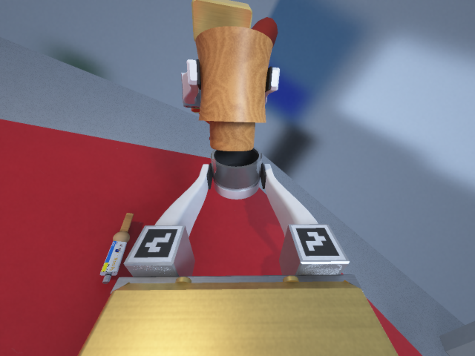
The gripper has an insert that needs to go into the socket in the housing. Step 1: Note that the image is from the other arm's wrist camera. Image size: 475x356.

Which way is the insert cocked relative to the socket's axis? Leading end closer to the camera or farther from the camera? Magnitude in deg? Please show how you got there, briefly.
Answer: If it were straight, the insert would be seen about 63° from end-on
It's seen about 81° from end-on
Its back end leans 81 - 63 = 18° farther from the camera, so its leading end points closer to the camera
Answer: 18 degrees closer

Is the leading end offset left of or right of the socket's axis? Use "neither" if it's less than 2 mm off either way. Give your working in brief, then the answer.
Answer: Leading end at (232, 147), socket at (236, 154)
Gap along the axis ≈ 5.8 mm
Pushed straight in, it lands at (232, 154)
Its miss has a component of 4.2 px left
Scale that way ≈ 1.31 px/mm
Offset = 4.2 / 1.31 = 3.2 mm
Answer: Left

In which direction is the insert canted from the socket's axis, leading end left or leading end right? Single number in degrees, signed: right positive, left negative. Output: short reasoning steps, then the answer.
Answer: Leading end at (232, 147)
50 mm back along its center line: (233, 69)
If it were straight, that would be at (230, 66)
The difference has a component of 3.6 px right
At about 1.67 px/mm, that's 3.6 / 1.67 = 2.2 mm
Its back end leans asin(2.2 / 50) = 3° that way, so its leading end points left
Answer: -3

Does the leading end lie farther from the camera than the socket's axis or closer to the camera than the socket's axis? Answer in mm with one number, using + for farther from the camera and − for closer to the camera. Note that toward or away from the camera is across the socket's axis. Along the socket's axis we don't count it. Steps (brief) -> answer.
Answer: Leading end at (232, 147), socket at (236, 154)
Gap along the axis ≈ 5.8 mm
Pushed straight in, it lands at (232, 154)
Its miss has a component of 0.3 px closer to the camera
Scale that way ≈ 0.64 px/mm
Offset = 0.3 / 0.64 = 0.5 mm
Answer: -0.5

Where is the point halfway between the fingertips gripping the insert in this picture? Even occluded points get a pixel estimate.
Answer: (235, 75)

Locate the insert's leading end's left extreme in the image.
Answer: (211, 147)

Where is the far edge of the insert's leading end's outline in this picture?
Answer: (231, 144)

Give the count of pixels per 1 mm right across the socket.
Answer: 1.3

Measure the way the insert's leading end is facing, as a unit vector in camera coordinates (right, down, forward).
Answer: [-0.03, 0.94, 0.33]
